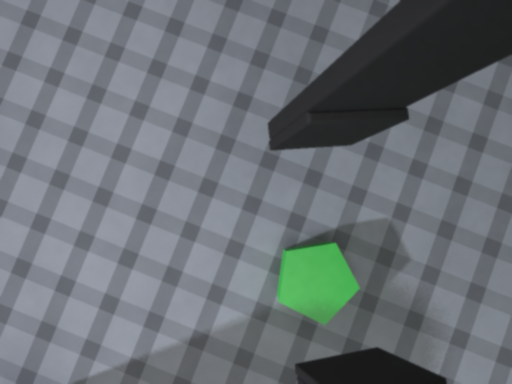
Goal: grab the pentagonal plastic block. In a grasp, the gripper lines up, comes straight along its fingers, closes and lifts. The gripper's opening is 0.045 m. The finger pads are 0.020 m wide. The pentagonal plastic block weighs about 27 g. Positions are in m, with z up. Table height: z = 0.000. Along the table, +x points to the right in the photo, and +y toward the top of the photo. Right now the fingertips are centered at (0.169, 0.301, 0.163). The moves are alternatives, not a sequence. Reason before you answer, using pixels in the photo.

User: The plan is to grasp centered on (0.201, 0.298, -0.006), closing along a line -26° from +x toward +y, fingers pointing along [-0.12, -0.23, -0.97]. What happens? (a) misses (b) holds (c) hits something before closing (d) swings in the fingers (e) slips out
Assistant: Open fingertips: (300, 223) and (367, 257)
Their height above the table: -0.006 m
Way in: a finger hits the table at (306, 205).
Answer: c

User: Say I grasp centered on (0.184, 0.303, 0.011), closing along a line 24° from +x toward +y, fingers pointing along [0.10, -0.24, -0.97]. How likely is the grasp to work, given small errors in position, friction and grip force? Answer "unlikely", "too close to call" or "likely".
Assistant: Open fingertips: (271, 248) and (344, 216)
Their height above the table: 0.011 m
Way in: clear.
The fingers overlap it by 0.011 m from their tips.
They only catch its edge, so the first finger pushes it aside.
Answer: unlikely

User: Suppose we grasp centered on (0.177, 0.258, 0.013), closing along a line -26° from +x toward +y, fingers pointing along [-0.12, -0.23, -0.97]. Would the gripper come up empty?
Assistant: Open fingertips: (261, 294) and (334, 331)
Their height above the table: 0.013 m
Way in: clear.
The fingers overlap it by 0.014 m from their tips.
Width at the pads: 0.033 m
Once gripped, the pads press on it about 20° from head-on.
Weight: about 27 g
Center of mass: (314, 279)
The pads can hold that.
Answer: No

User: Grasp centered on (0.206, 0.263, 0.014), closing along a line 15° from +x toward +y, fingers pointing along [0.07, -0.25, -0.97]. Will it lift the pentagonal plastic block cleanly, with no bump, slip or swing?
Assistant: Open fingertips: (310, 315) and (388, 294)
Their height above the table: 0.014 m
Way in: a finger hits the pentagonal plastic block at (305, 296).
Answer: No.

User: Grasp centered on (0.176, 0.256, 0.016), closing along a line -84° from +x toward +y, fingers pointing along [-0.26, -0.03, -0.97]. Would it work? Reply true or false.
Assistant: Open fingertips: (290, 277) and (300, 360)
Their height above the table: 0.016 m
Way in: a finger hits the pentagonal plastic block at (312, 273).
Answer: false

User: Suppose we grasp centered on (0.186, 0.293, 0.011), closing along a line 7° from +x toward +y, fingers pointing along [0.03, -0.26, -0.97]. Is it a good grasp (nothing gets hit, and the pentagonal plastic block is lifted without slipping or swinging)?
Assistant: Open fingertips: (272, 254) and (351, 244)
Their height above the table: 0.011 m
Way in: clear.
The fingers overlap it by 0.014 m from their tips.
Width at the pads: 0.033 m
Once gripped, the pads press on it about 20° from head-on.
Weight: about 27 g
Center of mass: (314, 279)
The pads can hold that.
Answer: Yes
